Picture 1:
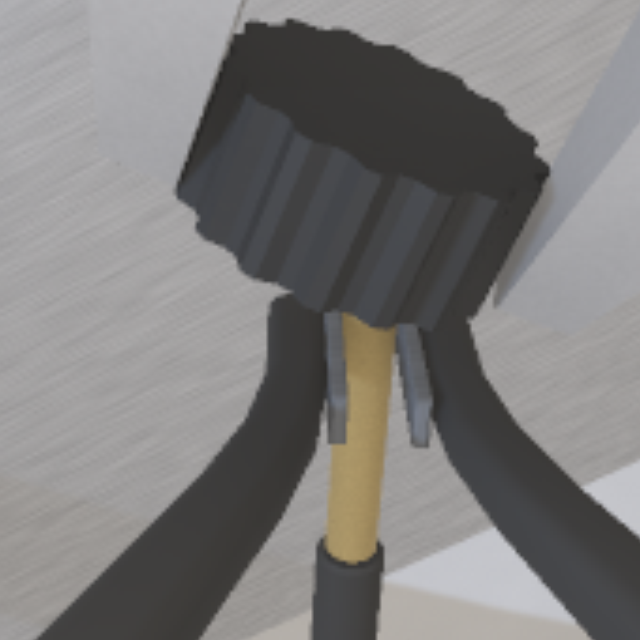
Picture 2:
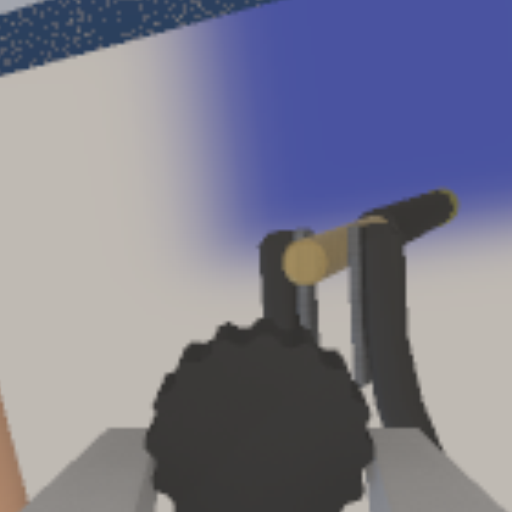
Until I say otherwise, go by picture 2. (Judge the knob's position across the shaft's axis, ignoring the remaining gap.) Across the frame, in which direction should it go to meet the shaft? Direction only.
right
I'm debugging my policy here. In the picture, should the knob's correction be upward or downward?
Upward
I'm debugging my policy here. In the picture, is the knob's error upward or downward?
Downward
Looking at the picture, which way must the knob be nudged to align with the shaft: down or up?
Up
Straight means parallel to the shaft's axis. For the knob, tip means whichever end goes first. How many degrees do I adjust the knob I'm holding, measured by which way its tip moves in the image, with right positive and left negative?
18°
